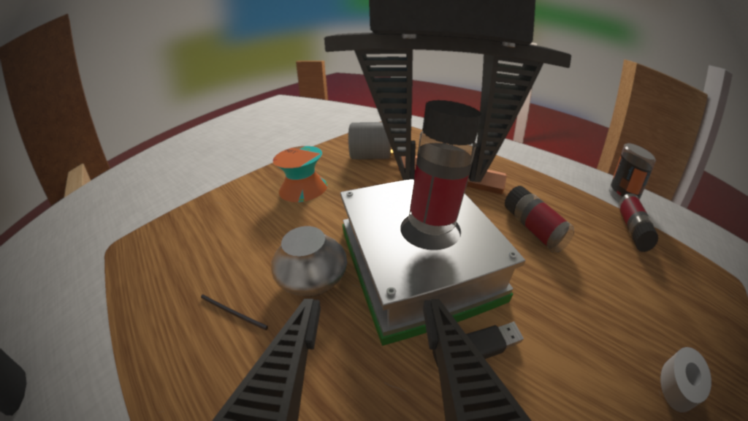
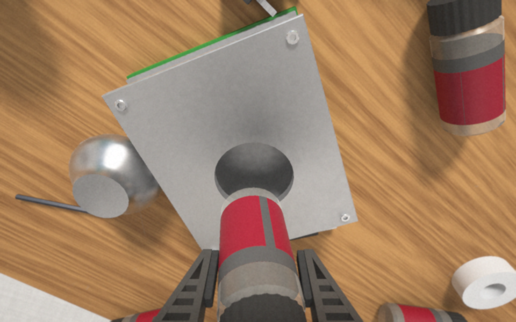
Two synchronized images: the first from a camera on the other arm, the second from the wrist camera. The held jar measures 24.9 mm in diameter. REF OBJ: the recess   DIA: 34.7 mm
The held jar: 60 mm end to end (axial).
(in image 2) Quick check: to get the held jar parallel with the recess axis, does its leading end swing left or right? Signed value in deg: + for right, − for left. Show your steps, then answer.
Leading end at [251, 209]
30 mm back along its center line: [257, 268]
If it were straight, that would be at [249, 268]
The difference has a component of 7.8 px right
At about 3.07 px/mm, that's 7.8 / 3.07 = 2.5 mm
Its back end leans asin(2.5 / 30) = 5° that way, so its leading end points left
=> 5
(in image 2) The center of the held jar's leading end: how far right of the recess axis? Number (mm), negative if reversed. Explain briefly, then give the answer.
Leading end at [251, 209], recess at [254, 178]
Gap along the axis ≈ 11.4 mm
Pushed straight in, it lands at [251, 193]
Its miss has a component of 2.1 px left
Scale that way ≈ 2.26 px/mm
Offset = 2.1 / 2.26 = 0.9 mm
=> -0.9
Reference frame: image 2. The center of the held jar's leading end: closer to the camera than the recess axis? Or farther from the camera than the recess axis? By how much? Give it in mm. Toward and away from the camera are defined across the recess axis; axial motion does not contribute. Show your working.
Image 2: leading end at [251, 209], recess at [254, 178]
Image 1: leading end at [431, 221], recess at [430, 228]
Let g be the gap along the axis, d the offset away from image 2's camera, and s the offset to the right in image 2
s ≈ -0.9 mm
In image 2 it looks 13.0 mm out along the axis: 0.54 g + 0.84 d + 0.01 s = 13.0
In image 1 it looks 3.7 mm out along the axis: 0.78 g - 0.63 d + 0.08 s = 3.7
Solving: g = 11.4 mm, d = 8.1 mm
=> 8.1 mm farther
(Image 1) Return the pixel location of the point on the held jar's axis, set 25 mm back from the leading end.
[440, 179]
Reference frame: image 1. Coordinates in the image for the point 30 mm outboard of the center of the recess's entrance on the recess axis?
[435, 182]
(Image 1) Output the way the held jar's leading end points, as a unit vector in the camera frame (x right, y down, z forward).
[-0.05, 0.80, 0.60]
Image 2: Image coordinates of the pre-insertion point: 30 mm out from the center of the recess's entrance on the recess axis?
[253, 225]
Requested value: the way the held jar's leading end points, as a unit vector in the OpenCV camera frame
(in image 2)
[-0.08, -0.49, 0.87]
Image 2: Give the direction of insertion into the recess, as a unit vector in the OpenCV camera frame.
[0.00, -0.49, 0.87]
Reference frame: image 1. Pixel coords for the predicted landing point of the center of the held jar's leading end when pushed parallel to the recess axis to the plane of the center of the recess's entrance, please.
[429, 238]
